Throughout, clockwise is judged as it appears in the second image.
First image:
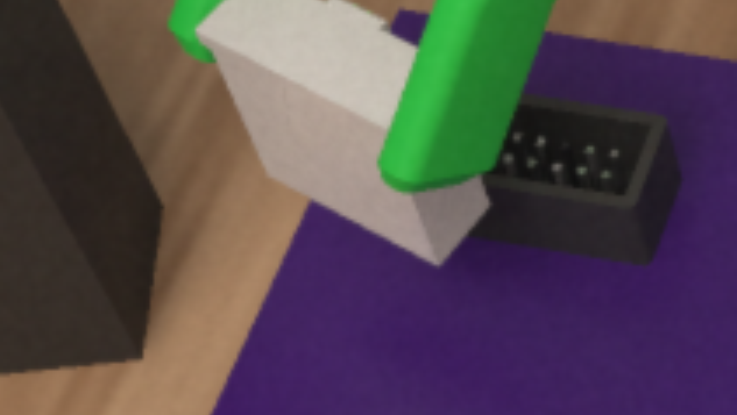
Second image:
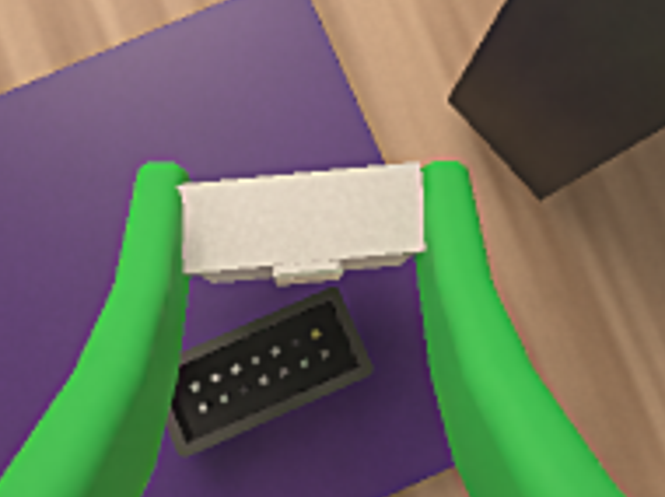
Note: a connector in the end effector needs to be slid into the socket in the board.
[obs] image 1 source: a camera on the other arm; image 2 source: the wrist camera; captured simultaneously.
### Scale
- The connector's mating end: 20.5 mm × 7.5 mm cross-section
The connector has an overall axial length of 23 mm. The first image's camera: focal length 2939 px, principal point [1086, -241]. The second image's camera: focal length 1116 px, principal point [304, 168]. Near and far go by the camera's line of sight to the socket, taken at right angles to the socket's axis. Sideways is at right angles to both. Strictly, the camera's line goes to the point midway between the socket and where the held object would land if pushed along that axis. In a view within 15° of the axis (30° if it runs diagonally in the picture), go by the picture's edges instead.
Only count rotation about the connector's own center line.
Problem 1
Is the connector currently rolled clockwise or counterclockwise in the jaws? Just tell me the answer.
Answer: Counterclockwise
